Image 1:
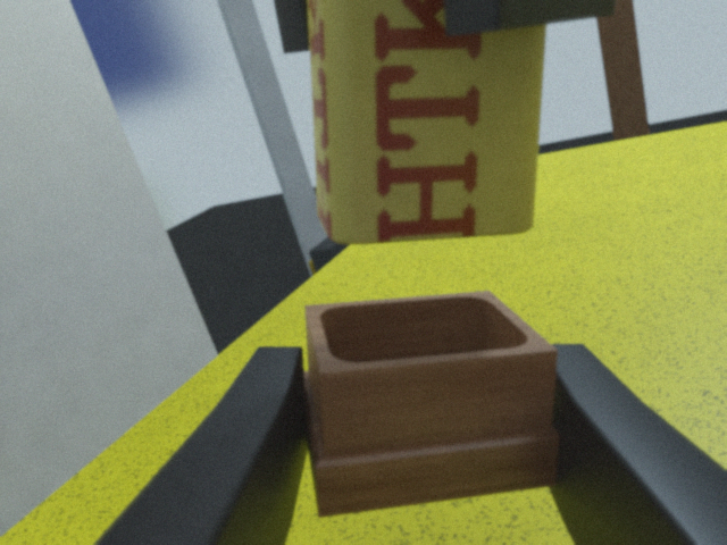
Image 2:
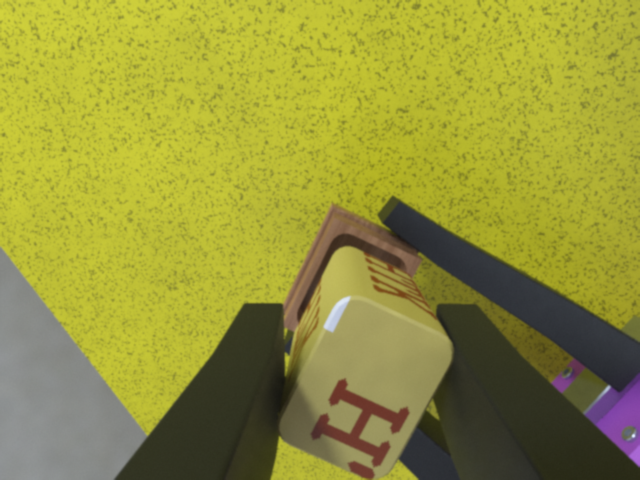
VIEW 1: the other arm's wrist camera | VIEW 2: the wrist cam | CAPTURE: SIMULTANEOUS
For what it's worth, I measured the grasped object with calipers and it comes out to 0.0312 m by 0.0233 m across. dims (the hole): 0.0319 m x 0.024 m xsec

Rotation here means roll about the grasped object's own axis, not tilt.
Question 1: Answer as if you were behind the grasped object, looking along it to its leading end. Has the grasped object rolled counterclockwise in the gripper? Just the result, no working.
No

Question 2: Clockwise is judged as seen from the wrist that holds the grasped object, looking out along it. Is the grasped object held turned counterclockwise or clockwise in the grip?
Clockwise
